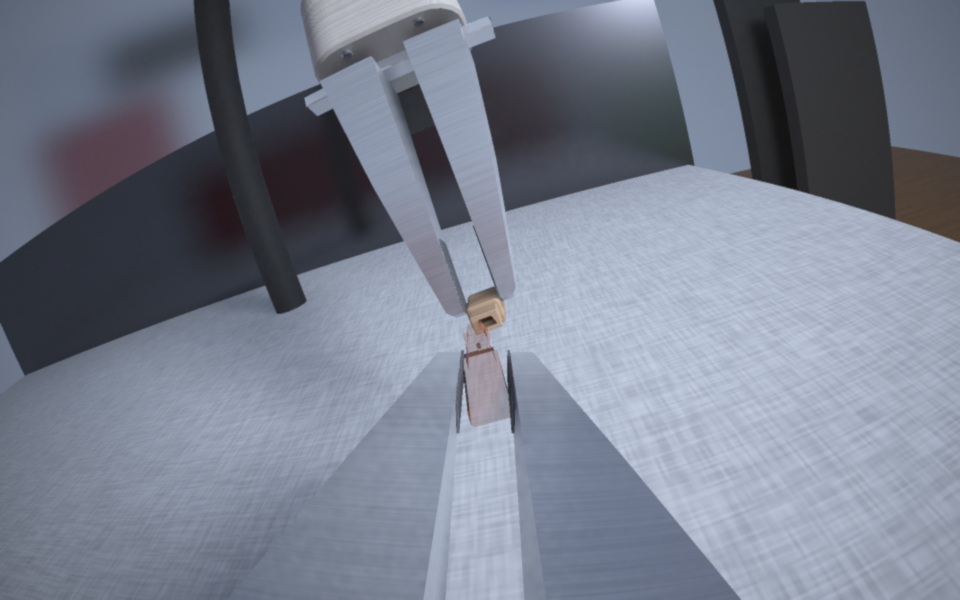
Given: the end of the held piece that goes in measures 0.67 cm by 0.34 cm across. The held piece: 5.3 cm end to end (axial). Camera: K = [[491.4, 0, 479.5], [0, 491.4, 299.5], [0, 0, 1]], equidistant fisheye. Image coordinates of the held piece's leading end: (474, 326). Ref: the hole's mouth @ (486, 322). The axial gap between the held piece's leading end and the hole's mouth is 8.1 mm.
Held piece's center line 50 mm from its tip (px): (489, 407)
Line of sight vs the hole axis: 21 deg
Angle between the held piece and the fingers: 6 deg
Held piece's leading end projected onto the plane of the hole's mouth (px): (475, 318)
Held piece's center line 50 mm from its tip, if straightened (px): (470, 400)
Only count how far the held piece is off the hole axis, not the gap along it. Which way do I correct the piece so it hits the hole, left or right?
right
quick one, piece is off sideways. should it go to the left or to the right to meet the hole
to the right
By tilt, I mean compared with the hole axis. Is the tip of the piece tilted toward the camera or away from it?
toward
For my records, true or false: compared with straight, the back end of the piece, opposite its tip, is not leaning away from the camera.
False
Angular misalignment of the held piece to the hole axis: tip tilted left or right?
Left
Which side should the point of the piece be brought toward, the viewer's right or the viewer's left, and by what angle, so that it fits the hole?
The viewer's right, 5°
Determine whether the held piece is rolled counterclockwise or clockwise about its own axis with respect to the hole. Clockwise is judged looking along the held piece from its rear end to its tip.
Clockwise
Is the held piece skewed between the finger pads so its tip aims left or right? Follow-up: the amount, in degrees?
Left, 5 deg
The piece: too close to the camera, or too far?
Too close
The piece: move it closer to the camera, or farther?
Farther
